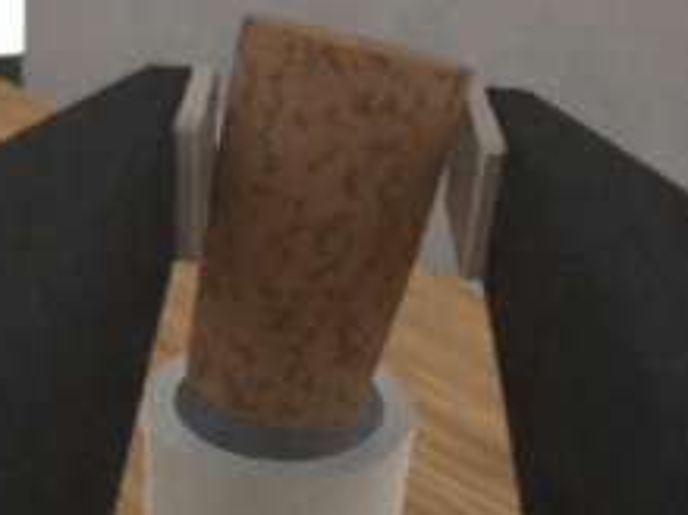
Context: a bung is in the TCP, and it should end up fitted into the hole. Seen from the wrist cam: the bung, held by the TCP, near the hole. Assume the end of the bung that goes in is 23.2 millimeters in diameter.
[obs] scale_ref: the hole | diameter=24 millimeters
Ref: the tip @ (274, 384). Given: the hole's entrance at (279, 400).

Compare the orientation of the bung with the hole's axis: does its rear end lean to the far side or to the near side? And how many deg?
Far side, 7°
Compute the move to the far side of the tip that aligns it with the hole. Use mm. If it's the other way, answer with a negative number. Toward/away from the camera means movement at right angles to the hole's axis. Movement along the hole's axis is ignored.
0.2
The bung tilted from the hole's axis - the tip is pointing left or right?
Left
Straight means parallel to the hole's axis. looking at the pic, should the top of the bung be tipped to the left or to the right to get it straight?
left
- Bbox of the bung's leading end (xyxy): [185, 345, 361, 428]
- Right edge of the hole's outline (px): (384, 406)
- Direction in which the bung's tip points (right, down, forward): [-0.22, 0.95, 0.21]
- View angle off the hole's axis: 58°
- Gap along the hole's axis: 2.2 mm
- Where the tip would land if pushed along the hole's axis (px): (273, 400)
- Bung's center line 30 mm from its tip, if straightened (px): (289, 126)
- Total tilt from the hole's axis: 12°
